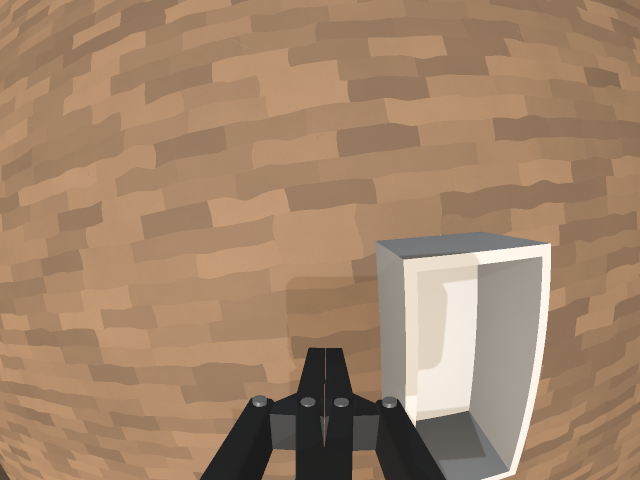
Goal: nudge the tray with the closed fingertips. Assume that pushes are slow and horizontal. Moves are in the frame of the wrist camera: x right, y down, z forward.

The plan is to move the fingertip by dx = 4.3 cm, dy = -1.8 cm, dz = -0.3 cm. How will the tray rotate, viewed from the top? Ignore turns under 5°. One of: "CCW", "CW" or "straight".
CW

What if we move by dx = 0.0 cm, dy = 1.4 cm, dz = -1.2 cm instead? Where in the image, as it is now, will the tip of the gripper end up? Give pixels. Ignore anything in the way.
(325, 402)

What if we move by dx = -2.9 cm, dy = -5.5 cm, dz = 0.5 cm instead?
(261, 240)

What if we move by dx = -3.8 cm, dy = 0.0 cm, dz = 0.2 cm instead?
(243, 358)

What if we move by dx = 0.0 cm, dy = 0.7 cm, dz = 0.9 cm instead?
(324, 368)

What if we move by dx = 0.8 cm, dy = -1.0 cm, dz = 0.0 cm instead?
(343, 340)
